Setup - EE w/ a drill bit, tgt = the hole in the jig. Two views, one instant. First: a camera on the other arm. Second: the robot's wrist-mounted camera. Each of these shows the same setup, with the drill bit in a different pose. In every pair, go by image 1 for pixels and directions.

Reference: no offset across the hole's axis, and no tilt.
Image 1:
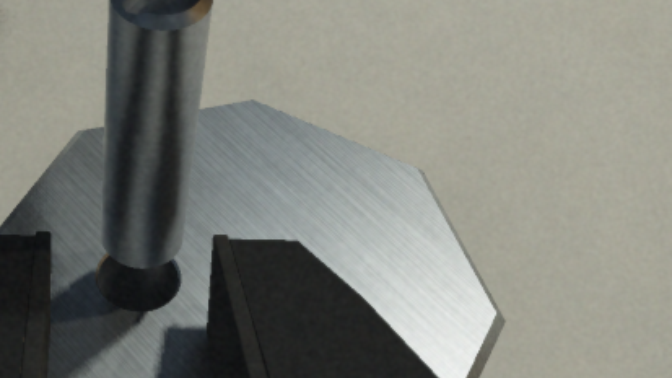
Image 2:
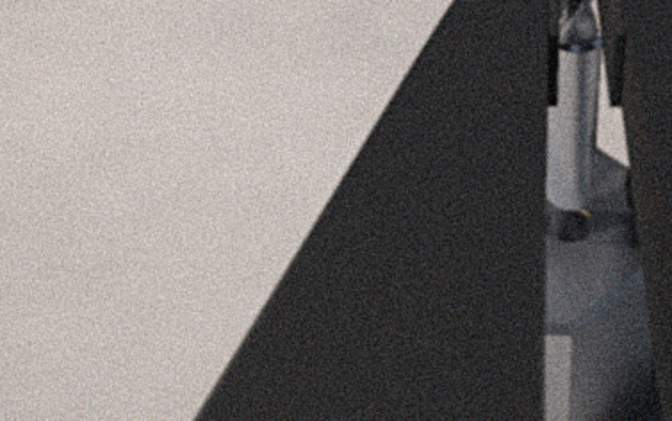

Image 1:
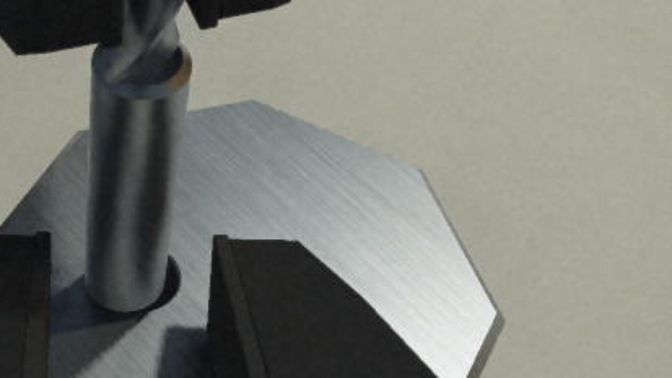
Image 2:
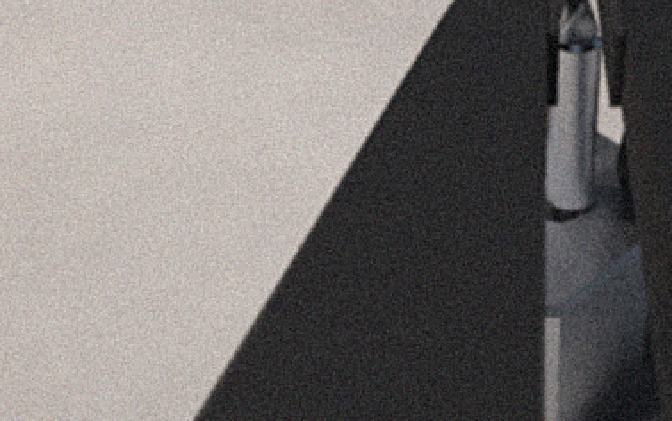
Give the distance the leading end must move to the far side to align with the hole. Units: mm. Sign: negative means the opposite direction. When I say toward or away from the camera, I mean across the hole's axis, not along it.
1.9

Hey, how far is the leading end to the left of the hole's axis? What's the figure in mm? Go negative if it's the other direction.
1.8

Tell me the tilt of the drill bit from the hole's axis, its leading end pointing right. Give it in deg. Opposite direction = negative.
-0.5
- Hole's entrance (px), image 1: (138, 276)
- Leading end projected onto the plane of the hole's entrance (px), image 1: (123, 287)
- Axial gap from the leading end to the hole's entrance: 1.0 mm

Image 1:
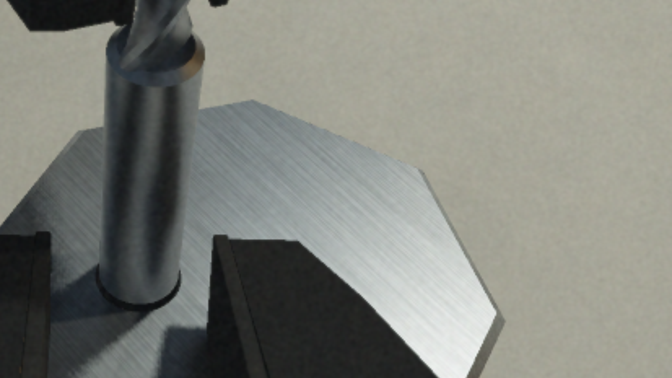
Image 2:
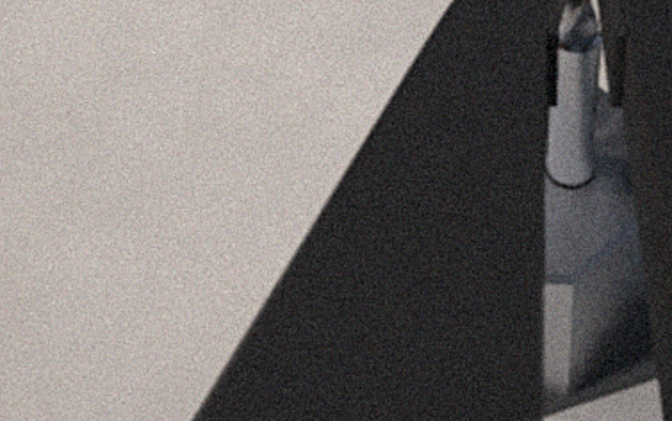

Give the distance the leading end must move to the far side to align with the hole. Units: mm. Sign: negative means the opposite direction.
0.0

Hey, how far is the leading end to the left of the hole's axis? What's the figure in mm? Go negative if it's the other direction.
0.0

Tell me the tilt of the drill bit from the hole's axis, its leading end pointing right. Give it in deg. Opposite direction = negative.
0.1
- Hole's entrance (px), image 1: (138, 276)
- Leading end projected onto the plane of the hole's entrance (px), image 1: (138, 276)
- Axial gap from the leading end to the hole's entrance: 0.2 mm

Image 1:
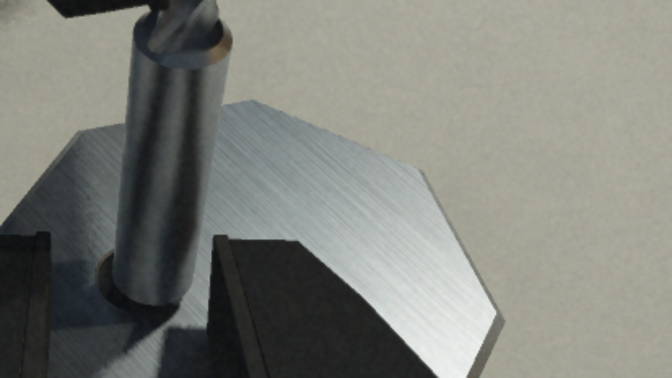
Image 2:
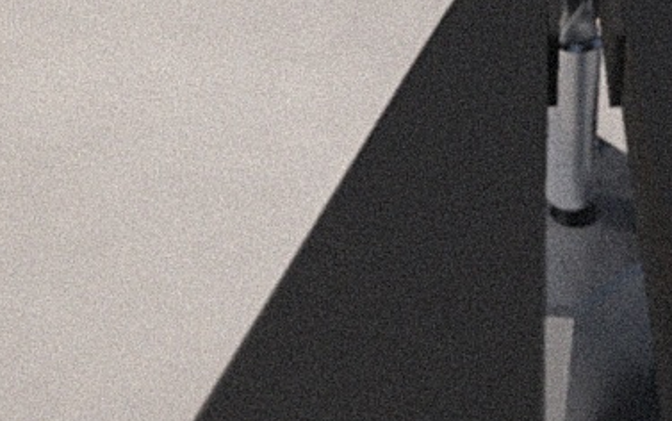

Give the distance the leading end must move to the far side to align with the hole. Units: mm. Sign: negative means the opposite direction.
1.5

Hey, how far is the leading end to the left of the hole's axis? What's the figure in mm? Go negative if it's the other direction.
-1.8

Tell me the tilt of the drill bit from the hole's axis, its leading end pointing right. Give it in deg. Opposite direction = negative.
-1.1
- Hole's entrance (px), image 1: (138, 276)
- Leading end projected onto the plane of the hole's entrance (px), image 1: (151, 287)
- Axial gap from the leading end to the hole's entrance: 1.9 mm

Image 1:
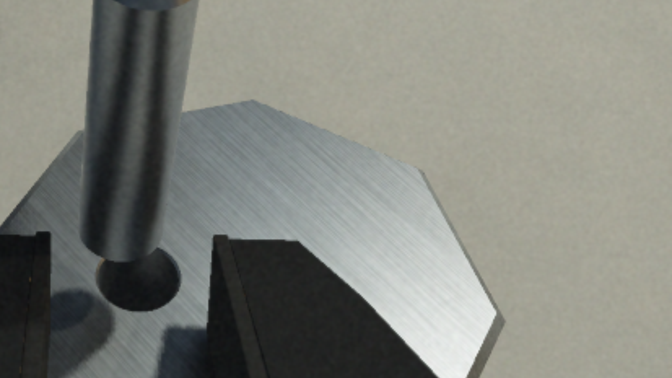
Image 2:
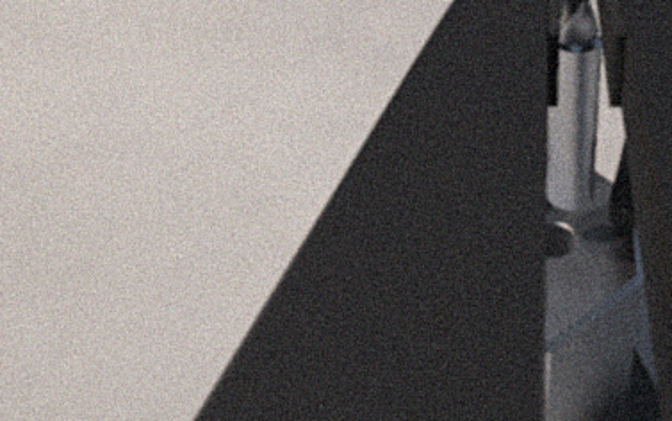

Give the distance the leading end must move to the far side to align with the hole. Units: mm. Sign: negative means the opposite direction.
2.1

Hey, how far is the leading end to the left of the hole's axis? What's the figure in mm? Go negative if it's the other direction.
2.8

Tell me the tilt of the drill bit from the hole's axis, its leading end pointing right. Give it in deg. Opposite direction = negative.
-1.9
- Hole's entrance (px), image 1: (138, 276)
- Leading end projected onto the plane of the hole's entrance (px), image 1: (116, 288)
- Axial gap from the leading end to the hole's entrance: 11.5 mm
